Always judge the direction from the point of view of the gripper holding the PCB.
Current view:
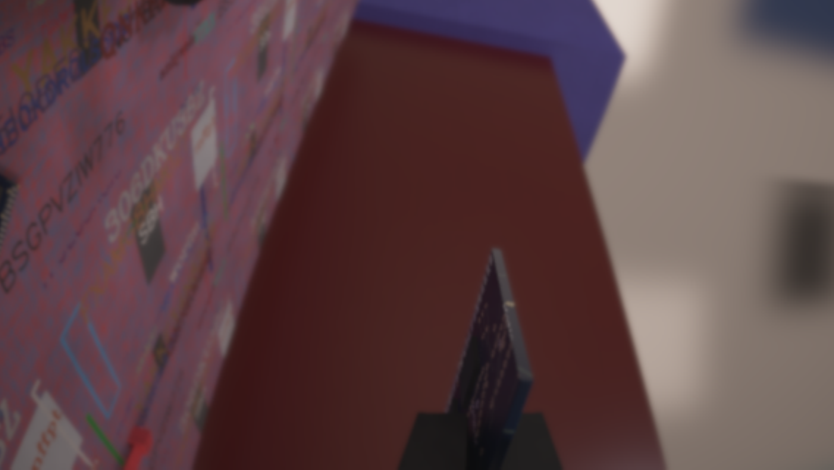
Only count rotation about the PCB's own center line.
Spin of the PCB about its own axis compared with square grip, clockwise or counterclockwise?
clockwise
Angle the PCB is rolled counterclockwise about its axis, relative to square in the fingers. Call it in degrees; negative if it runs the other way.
-14
